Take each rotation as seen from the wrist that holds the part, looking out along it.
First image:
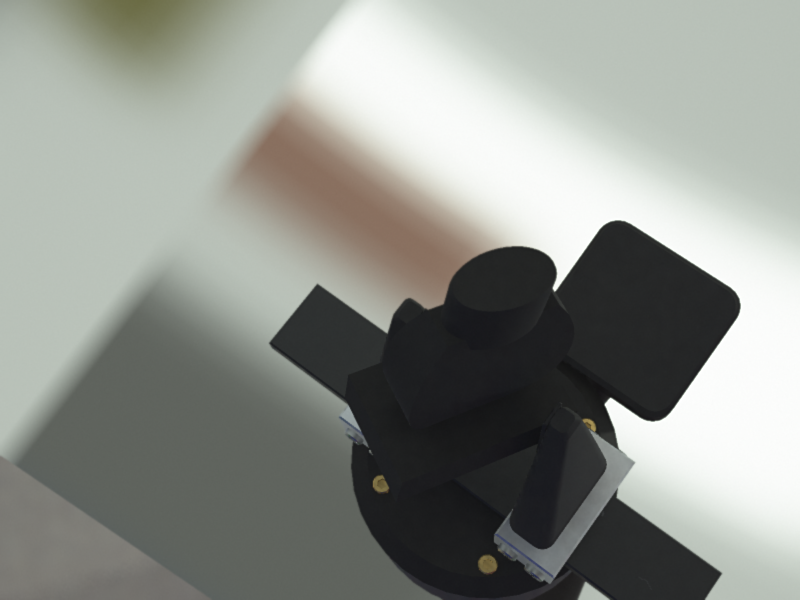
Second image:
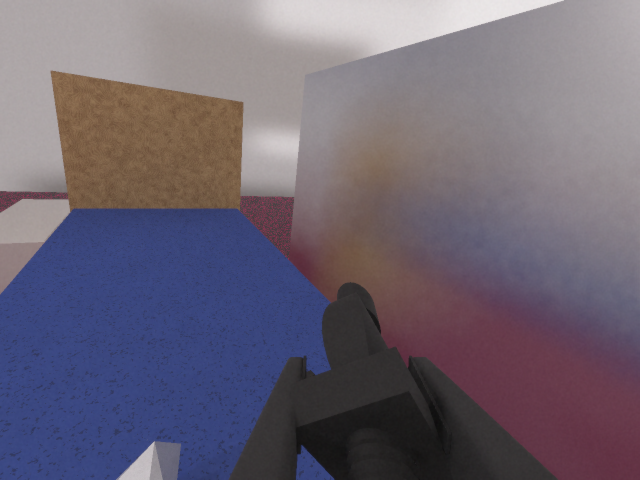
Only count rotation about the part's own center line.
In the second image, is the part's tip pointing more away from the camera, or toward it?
Away

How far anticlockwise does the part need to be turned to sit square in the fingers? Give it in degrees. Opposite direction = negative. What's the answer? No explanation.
-27

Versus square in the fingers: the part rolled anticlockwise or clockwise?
Anticlockwise
